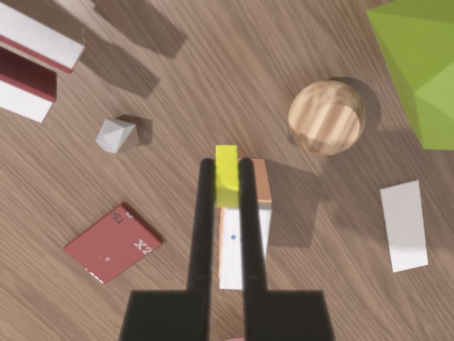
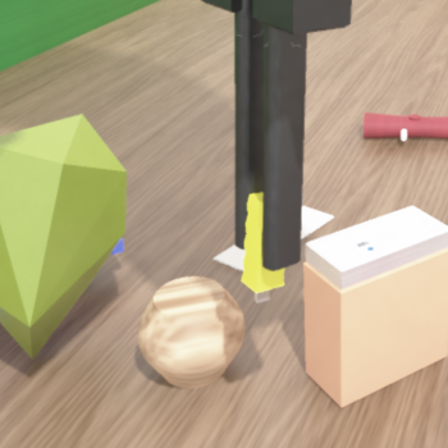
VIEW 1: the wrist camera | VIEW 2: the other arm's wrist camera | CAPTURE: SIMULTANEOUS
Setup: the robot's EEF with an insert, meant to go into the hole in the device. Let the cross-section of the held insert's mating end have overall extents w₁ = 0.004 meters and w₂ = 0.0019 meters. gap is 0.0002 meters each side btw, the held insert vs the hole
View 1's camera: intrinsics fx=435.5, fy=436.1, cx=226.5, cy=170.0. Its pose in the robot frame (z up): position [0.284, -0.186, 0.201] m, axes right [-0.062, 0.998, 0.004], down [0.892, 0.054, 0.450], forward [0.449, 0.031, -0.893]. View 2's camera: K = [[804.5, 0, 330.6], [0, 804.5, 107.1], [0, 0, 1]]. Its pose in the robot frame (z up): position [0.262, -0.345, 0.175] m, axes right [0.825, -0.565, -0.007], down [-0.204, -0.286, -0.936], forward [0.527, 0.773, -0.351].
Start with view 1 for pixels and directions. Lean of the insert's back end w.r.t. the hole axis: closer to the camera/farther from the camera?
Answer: farther
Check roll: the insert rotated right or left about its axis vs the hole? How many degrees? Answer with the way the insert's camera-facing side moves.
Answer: Hard to tell from this view: somewhere between 9.0 degrees left and 20.0 degrees right. A closer look or another angle would help.
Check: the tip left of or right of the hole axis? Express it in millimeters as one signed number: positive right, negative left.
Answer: -5.1
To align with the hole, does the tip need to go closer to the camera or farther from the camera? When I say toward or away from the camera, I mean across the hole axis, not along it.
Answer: farther
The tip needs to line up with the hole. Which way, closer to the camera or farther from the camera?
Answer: farther
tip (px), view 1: x=226, y=148
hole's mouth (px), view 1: x=242, y=237
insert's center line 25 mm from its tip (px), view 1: x=227, y=188
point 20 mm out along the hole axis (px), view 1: x=244, y=268
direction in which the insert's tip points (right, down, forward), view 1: [-0.01, -0.57, 0.82]
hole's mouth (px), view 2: x=362, y=243
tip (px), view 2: x=261, y=300
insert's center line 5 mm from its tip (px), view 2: x=262, y=283
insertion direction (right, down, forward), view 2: [0.01, 0.94, 0.35]
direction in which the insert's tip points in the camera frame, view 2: [-0.10, 0.96, 0.26]
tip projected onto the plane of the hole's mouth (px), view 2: x=261, y=303
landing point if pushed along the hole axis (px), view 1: x=226, y=147
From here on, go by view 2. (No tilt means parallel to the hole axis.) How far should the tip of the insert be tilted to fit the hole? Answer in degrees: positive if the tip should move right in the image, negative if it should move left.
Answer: +6.3°
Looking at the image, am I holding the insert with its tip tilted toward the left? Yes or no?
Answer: Yes
